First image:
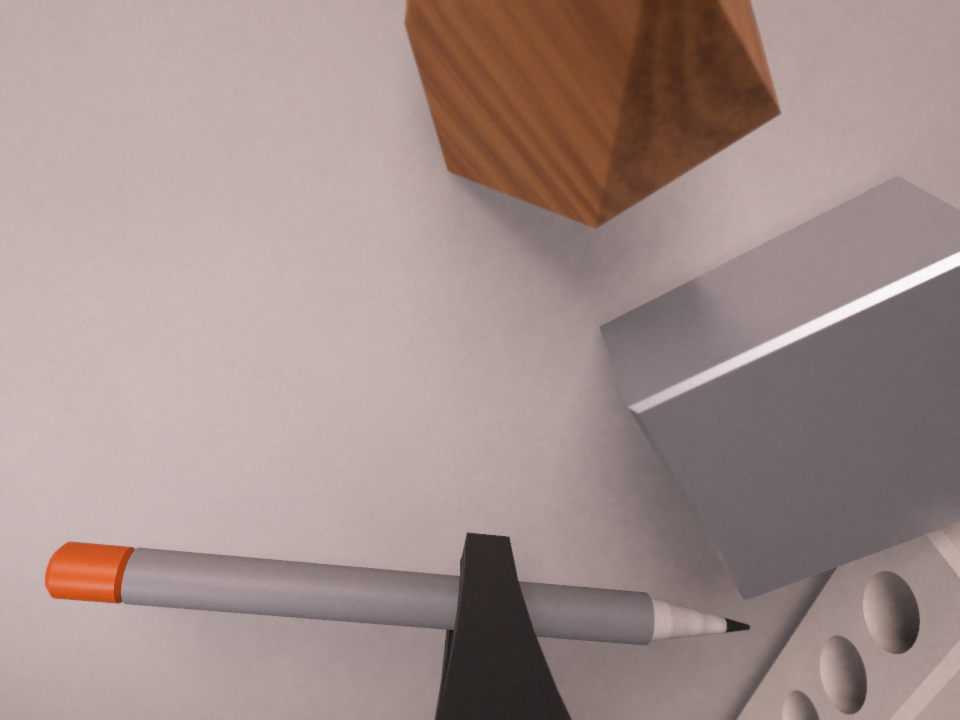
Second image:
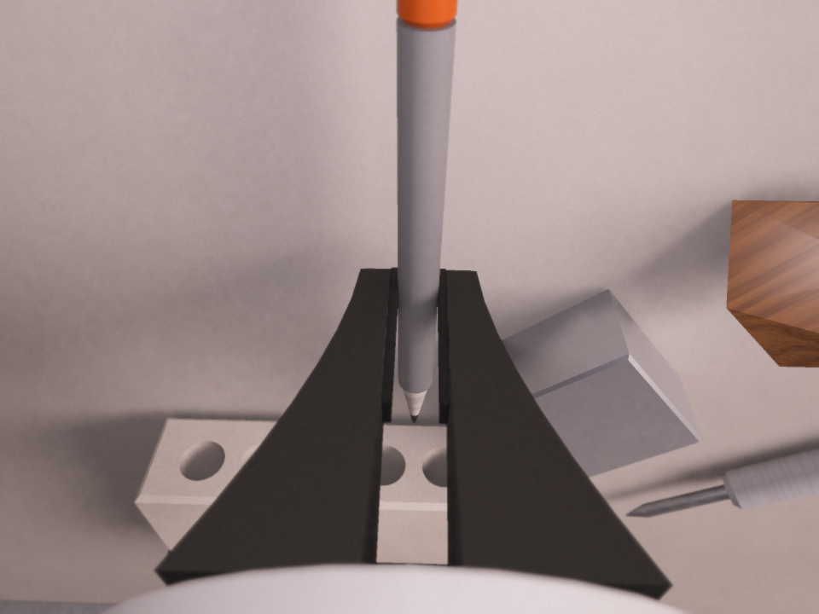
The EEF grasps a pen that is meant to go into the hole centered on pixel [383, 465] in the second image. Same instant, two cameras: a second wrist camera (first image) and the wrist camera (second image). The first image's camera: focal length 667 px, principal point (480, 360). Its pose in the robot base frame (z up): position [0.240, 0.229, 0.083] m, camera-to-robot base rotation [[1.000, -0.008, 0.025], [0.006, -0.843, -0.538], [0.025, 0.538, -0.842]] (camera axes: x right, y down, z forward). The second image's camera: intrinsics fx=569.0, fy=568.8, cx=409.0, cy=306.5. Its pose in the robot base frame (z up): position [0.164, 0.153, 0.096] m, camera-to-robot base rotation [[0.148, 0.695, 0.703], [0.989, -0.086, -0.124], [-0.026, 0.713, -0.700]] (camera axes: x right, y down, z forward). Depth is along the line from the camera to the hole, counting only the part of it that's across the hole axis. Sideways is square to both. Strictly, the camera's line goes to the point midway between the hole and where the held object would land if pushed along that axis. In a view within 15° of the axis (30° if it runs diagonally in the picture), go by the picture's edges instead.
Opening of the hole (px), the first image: (842, 674)
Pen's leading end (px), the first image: (748, 627)
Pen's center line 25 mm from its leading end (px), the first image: (601, 614)
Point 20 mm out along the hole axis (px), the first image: (731, 665)
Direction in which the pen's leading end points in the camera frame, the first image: [0.99, 0.12, 0.11]
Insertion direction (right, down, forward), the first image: [0.99, 0.12, 0.11]
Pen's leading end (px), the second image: (414, 421)
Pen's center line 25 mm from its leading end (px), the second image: (415, 359)
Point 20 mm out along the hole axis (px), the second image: (381, 425)
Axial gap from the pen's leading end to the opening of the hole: 19.7 mm
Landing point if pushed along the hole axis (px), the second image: (413, 460)
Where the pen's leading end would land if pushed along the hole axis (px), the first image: (859, 636)
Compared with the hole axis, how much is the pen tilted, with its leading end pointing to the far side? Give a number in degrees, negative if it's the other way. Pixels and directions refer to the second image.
0
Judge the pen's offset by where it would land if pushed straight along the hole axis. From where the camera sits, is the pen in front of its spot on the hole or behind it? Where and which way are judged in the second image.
behind
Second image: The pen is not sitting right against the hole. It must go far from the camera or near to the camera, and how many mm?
Near to the camera, by 1.1 mm.
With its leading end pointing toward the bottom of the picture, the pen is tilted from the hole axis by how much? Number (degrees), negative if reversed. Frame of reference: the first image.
0
